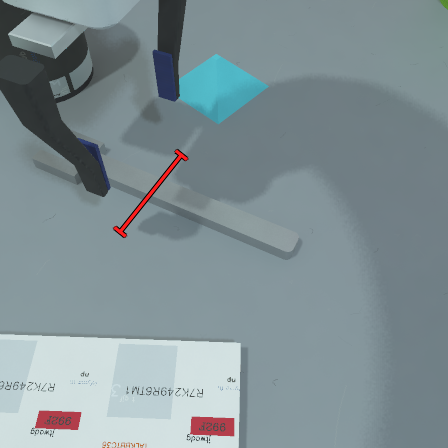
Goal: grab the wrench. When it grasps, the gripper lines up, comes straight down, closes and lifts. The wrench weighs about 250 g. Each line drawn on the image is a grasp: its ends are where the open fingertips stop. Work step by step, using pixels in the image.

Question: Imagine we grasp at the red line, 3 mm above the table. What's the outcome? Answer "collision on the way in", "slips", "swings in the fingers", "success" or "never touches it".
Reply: Open fingertips: (120, 231) and (181, 155)
Way in: clear.
The fingers overlap it by 6 mm from their tips.
Width at the pads: 15 mm
Once gripped, the pads press on it head-on.
Weight: about 250 g
Center of mass: (151, 188), 1 mm horizontally from the middle of where it's gripped
The pads can hold that.
Answer: success
